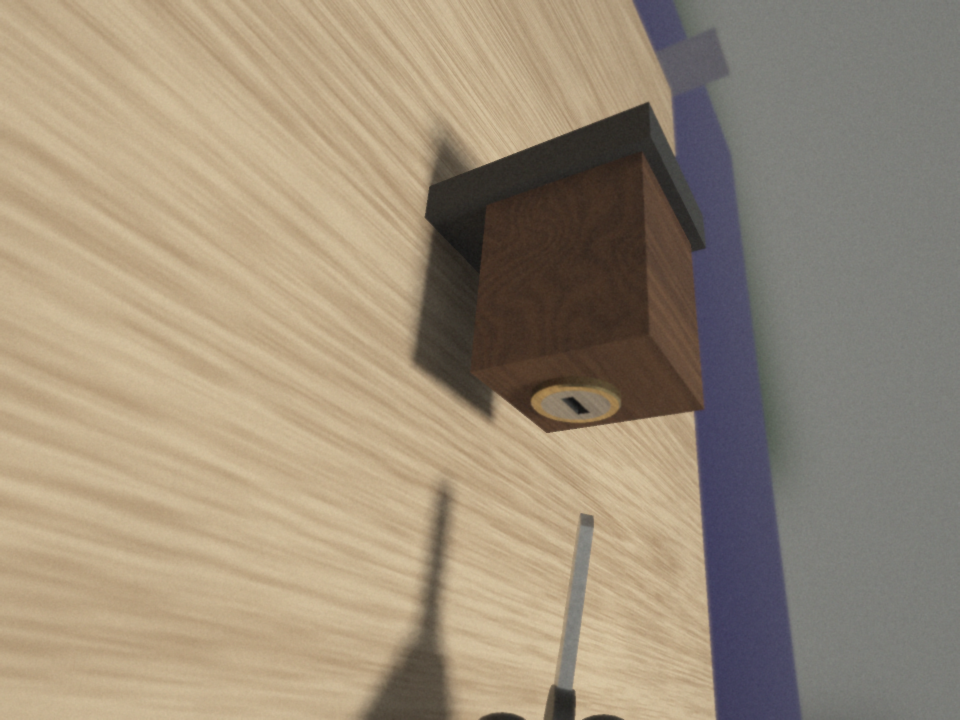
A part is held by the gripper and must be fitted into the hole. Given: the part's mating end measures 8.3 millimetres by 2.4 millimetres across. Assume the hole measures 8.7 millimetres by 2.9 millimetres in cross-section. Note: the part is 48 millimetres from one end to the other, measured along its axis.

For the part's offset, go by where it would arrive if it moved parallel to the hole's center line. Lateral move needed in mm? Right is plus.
-2.3 mm
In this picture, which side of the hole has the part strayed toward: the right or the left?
It has strayed toward the right.
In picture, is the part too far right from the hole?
Yes
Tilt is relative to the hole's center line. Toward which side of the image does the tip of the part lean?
Right
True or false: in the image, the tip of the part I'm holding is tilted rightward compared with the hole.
True
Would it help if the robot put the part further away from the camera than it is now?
Yes
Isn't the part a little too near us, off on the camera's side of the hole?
Yes
